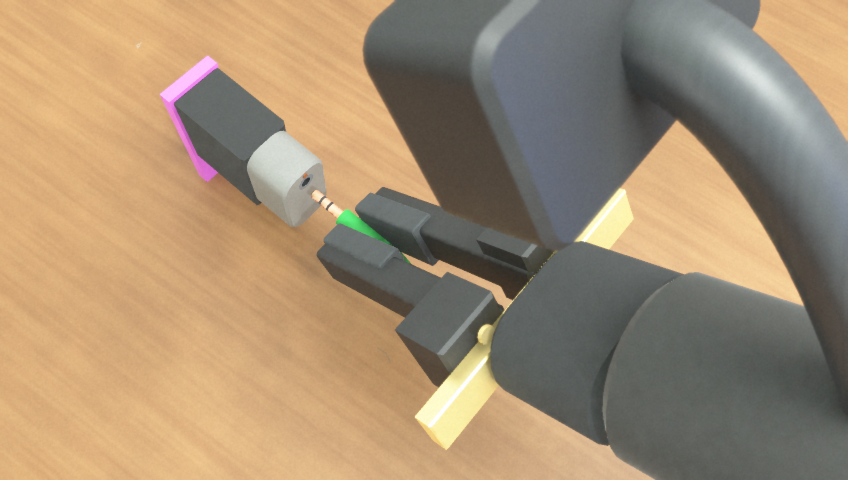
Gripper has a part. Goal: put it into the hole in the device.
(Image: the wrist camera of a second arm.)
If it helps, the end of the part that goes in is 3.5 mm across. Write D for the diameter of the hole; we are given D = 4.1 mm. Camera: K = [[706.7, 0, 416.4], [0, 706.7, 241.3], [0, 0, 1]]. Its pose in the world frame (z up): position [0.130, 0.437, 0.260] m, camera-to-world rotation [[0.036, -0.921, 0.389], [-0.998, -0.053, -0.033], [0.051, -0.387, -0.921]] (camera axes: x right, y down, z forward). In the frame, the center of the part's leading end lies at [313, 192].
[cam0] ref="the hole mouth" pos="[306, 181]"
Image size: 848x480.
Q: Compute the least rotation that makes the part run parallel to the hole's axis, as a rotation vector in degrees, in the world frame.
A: [0, 0, 0]
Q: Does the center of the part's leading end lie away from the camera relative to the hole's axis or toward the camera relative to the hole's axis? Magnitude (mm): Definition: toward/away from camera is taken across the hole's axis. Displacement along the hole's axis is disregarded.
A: Away, 3.8 mm
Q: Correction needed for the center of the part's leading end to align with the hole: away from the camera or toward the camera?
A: Toward
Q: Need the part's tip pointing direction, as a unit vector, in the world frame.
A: [0.62, 0.78, 0.00]
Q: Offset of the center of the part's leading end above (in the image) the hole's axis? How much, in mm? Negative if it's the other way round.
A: -1.3
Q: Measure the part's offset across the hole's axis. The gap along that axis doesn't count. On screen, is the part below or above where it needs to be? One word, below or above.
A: below
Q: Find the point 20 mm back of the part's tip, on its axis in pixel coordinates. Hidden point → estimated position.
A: [355, 227]
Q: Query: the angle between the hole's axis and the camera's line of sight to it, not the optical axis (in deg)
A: 68°
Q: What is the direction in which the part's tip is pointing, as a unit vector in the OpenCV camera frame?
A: [-0.76, -0.61, 0.22]
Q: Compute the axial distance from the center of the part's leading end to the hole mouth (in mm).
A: 3.2 mm
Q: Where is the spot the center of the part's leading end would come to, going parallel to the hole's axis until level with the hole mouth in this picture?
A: [306, 187]
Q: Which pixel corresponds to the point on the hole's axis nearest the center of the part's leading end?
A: [312, 187]
